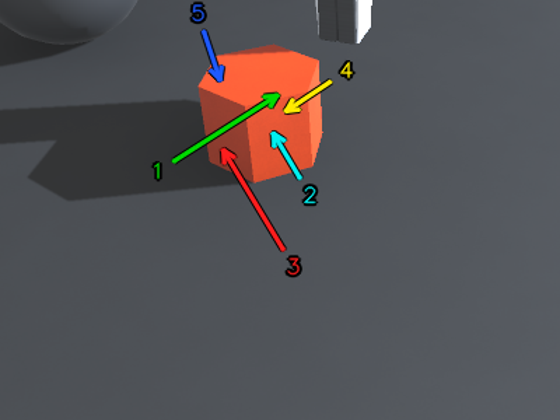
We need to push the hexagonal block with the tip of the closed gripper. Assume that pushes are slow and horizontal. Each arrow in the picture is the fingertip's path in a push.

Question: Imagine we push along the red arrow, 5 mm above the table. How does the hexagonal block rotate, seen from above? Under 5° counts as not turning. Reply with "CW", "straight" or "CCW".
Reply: CW
